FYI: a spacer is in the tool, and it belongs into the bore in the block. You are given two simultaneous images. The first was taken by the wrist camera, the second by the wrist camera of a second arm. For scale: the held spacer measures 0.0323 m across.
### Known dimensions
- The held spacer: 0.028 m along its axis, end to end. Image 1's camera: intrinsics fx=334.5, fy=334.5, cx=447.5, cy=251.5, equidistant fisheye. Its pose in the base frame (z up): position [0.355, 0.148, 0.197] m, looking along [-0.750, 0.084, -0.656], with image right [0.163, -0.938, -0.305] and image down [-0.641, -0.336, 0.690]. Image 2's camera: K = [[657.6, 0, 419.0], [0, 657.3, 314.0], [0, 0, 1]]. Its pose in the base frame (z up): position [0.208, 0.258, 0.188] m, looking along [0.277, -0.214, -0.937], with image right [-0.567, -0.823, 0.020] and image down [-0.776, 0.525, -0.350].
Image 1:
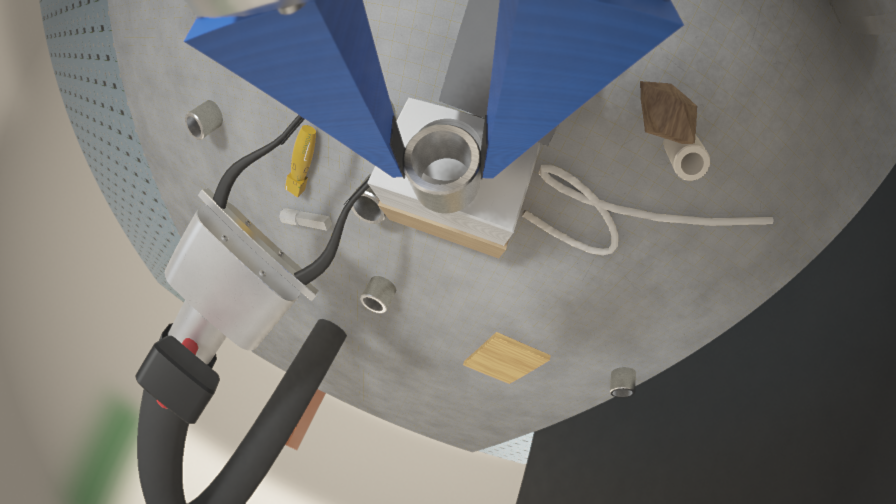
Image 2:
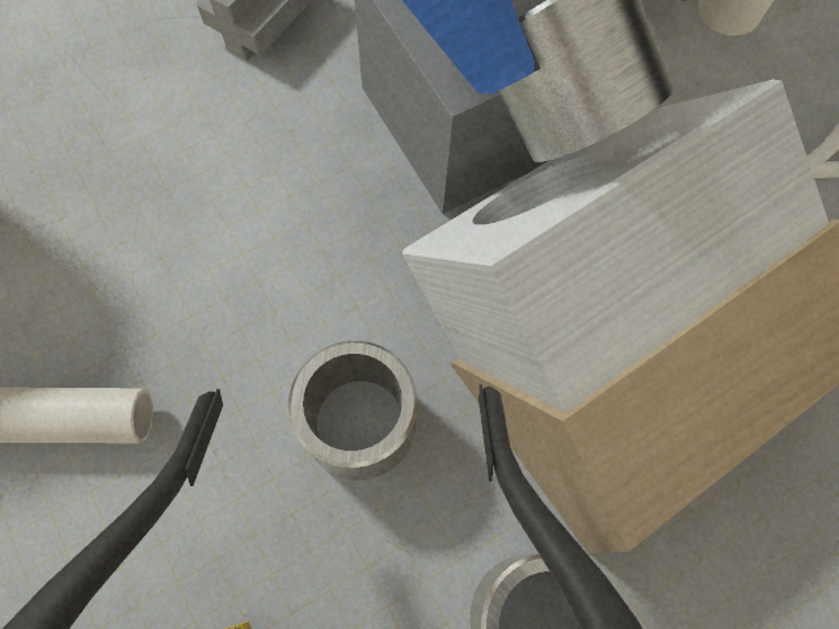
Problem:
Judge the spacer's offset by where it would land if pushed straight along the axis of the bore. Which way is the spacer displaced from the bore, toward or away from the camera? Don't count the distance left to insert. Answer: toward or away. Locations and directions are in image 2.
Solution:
toward

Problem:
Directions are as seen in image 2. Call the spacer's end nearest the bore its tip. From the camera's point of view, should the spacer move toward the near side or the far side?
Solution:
Toward the far side.

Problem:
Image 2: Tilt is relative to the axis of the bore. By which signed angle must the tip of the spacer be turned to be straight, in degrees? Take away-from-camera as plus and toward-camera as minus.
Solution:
-1.7°

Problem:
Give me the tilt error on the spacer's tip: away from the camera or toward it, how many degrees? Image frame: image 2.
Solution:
Away from the camera, 1.7°

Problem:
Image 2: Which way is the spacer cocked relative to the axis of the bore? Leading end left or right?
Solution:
Right

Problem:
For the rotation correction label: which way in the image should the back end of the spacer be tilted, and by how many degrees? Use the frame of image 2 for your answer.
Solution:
Right, 1.5°
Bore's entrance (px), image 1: (446, 148)
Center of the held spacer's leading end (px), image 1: (446, 181)
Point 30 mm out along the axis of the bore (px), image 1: (444, 118)
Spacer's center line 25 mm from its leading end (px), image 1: (441, 159)
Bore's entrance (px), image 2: (539, 187)
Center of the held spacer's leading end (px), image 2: (600, 123)
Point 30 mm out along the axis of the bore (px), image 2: (487, 74)
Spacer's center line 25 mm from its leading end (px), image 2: (550, 13)
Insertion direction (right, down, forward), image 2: [0.46, 0.84, 0.28]
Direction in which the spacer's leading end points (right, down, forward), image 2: [0.49, 0.82, 0.30]
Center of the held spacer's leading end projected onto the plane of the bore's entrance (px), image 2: (617, 164)
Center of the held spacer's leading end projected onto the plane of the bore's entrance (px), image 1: (446, 188)
